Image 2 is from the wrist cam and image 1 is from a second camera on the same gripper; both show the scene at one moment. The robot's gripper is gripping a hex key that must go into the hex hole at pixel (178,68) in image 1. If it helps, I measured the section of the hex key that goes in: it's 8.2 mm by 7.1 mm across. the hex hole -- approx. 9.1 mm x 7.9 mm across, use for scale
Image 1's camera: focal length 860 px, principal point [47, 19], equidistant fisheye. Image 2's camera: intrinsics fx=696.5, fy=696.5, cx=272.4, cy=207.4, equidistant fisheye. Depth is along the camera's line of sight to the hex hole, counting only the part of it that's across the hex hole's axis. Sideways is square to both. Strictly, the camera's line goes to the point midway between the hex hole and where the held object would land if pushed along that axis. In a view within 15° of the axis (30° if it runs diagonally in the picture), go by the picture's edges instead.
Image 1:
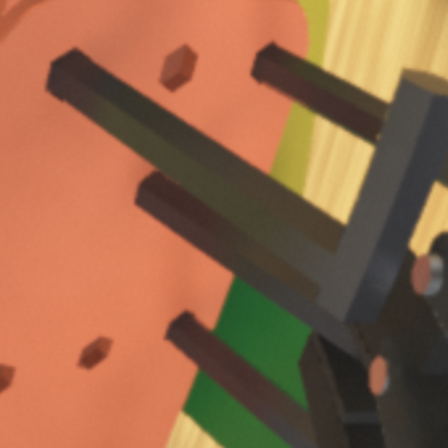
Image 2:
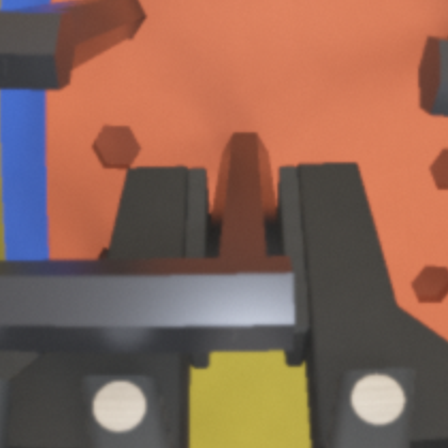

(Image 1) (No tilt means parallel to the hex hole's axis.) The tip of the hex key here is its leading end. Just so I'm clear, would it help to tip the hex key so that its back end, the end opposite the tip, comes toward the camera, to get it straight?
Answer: Yes

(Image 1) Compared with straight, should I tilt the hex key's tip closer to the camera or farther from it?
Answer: Farther from the camera.

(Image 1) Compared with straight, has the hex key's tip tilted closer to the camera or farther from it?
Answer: Closer to the camera.

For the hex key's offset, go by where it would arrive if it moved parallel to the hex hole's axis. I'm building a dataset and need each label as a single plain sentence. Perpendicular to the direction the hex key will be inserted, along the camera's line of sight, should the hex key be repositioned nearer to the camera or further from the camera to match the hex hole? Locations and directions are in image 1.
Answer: It should be repositioned nearer to the camera.

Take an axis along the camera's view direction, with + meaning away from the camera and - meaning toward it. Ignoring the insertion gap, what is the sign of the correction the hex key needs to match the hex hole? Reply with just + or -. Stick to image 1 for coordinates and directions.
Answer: -

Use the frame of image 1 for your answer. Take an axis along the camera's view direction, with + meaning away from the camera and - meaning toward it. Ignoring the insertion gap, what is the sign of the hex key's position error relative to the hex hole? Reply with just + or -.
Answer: +

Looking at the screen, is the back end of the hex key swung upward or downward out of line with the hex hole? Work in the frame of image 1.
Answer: upward

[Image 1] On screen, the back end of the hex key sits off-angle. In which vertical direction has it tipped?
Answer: Up

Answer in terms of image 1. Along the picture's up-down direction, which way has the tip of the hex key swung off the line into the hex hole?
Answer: Downward

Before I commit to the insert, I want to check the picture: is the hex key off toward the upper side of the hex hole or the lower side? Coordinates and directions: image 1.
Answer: It's off toward the lower side in the picture.

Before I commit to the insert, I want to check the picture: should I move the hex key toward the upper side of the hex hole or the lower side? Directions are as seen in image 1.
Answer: Move it toward the upper side in the picture.

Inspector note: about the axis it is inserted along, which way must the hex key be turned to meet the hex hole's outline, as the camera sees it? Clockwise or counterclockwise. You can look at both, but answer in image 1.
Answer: clockwise

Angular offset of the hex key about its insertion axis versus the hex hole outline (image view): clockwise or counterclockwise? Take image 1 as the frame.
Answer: counterclockwise
